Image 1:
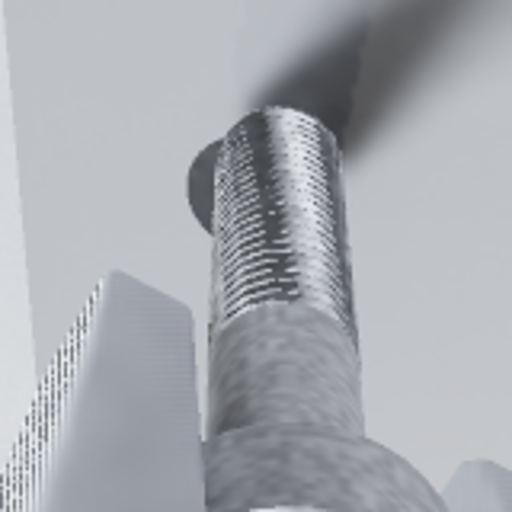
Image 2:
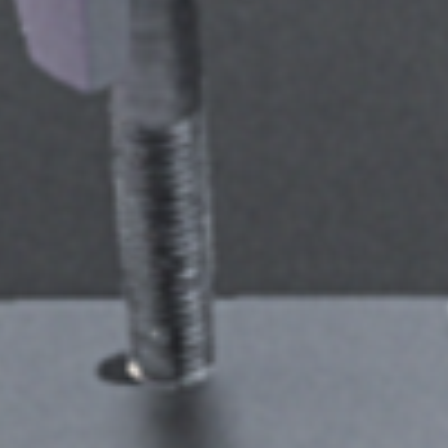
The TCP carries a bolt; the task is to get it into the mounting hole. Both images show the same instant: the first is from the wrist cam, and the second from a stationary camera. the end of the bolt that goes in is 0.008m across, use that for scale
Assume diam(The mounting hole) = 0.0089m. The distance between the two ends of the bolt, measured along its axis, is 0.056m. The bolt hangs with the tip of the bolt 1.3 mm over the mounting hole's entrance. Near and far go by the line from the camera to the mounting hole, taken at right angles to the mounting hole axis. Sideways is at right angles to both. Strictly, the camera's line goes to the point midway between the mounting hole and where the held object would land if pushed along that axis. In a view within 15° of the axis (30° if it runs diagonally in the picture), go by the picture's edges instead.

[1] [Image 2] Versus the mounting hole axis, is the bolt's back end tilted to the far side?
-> no

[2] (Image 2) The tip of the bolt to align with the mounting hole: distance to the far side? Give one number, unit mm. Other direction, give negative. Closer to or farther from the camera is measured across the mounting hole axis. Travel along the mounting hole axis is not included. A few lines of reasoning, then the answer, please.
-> Image 2: tip at (173, 362), mounting hole at (143, 365)
Image 1: tip at (278, 162), mounting hole at (252, 196)
Let g be the gap along the axis, d the offset away from image 2's camera, and s the offset to the right in image 2
s ≈ 2.6 mm
In image 2 it looks 0.0 mm out along the axis: 0.93 g + 0.38 d = 0.0
In image 1 it looks 0.4 mm across the axis (right is positive): -0.71 d - 0.71 s = 0.4
Solving: g = 1.3 mm, d = -3.2 mm
Final answer: 3.2
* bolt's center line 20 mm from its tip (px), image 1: (281, 299)
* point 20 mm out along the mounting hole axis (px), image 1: (151, 368)
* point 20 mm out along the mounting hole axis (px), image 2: (120, 156)
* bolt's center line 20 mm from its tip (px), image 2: (162, 182)
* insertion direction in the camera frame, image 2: [0.07, 0.95, 0.31]
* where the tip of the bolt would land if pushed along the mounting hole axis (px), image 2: (174, 375)
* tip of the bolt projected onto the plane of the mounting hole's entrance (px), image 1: (284, 153)
